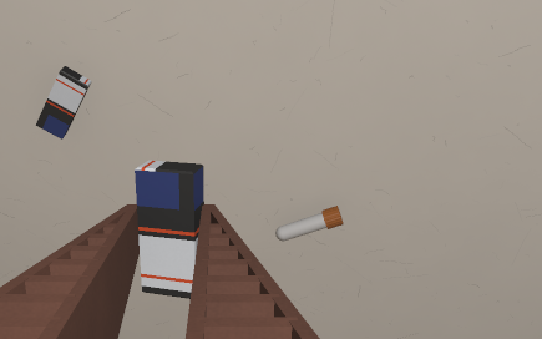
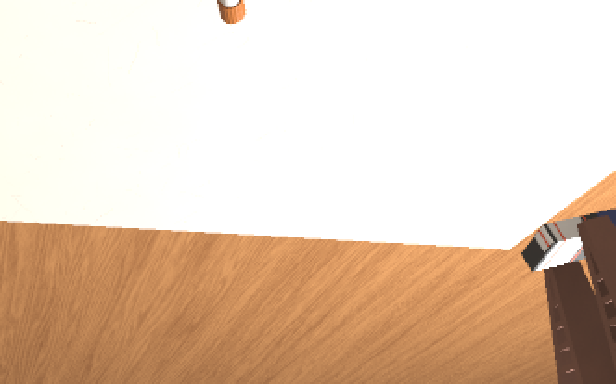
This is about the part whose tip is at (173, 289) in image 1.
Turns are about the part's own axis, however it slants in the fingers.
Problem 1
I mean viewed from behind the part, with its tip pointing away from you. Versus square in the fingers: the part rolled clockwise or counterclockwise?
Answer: clockwise
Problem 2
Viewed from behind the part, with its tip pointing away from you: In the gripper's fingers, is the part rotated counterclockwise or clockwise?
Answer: clockwise
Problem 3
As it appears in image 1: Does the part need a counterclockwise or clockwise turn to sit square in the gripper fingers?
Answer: counterclockwise
